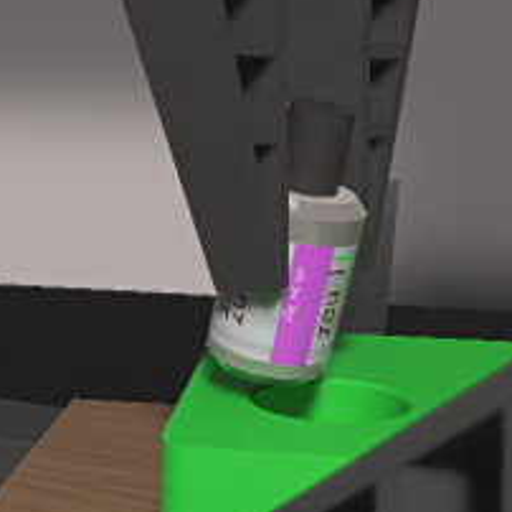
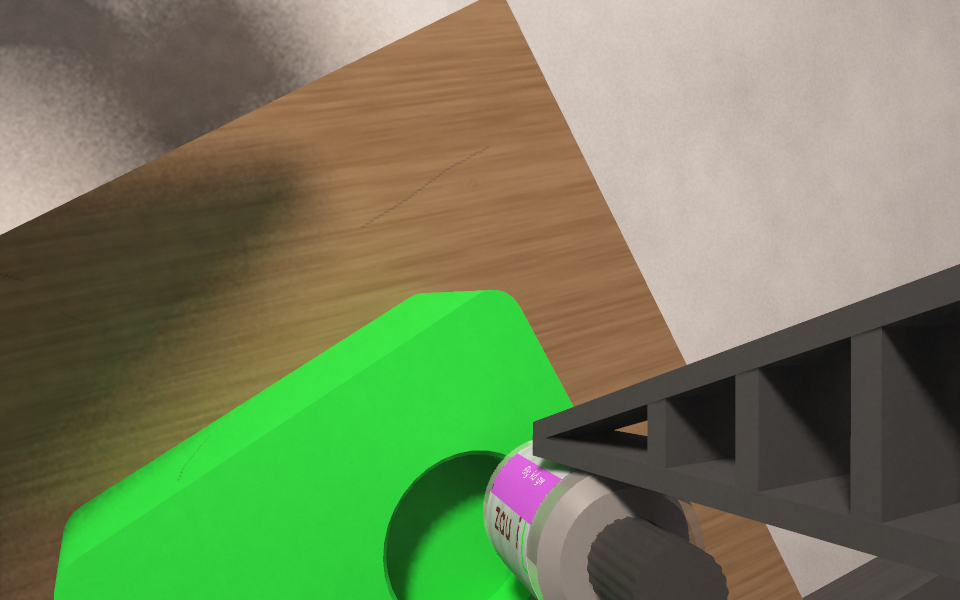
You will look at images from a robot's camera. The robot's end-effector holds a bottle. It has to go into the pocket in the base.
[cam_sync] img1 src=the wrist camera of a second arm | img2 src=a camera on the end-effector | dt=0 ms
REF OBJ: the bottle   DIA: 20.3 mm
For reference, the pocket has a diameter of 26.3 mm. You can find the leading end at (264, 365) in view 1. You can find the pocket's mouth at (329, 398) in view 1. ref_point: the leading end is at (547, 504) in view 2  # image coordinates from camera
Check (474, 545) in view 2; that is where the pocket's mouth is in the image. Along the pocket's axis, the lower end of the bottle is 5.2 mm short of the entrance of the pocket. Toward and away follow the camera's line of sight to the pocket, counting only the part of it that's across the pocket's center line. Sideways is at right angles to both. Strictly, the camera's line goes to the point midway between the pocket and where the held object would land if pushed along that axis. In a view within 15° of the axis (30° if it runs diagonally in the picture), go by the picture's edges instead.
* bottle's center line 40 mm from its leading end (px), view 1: (321, 115)
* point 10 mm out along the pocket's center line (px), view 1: (334, 339)
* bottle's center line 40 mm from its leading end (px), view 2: (674, 594)
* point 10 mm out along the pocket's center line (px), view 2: (504, 565)
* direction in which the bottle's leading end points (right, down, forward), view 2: [-0.23, 0.02, 0.97]
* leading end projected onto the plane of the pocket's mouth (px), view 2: (530, 497)
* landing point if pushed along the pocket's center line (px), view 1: (262, 395)
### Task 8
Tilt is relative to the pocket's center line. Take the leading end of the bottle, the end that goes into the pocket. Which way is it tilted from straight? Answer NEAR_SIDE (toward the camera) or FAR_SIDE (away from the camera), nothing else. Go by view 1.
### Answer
FAR_SIDE
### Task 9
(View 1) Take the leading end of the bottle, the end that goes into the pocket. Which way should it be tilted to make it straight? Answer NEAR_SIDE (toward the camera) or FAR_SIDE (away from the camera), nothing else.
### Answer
NEAR_SIDE
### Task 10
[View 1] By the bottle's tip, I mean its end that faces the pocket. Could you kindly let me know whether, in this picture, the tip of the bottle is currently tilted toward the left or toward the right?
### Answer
The tip is tilted toward the left.
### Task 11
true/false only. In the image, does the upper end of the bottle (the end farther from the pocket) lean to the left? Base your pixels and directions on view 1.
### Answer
false
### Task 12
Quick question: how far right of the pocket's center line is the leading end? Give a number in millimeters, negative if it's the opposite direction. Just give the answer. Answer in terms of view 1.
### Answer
-11.2
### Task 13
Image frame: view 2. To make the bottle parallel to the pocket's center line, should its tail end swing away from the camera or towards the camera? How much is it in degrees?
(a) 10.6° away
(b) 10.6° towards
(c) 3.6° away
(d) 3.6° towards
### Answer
a
